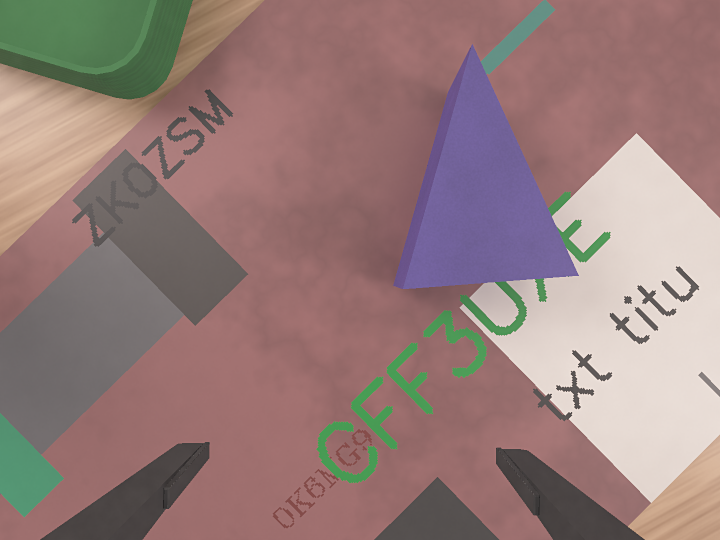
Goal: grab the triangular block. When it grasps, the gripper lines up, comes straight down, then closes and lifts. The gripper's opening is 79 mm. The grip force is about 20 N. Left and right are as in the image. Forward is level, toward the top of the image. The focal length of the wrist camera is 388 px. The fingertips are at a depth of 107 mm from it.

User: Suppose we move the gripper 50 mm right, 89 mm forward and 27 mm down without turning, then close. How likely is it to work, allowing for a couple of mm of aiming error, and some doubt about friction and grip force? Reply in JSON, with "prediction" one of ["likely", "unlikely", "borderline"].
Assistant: {"prediction": "borderline"}

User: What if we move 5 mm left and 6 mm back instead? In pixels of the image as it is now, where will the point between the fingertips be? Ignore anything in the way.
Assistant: (335, 473)

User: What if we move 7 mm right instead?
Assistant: (378, 452)

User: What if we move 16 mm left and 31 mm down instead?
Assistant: (308, 412)

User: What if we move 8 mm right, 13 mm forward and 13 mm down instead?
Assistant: (378, 391)

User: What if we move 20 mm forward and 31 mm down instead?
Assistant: (354, 355)

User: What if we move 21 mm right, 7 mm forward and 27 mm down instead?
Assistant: (414, 396)
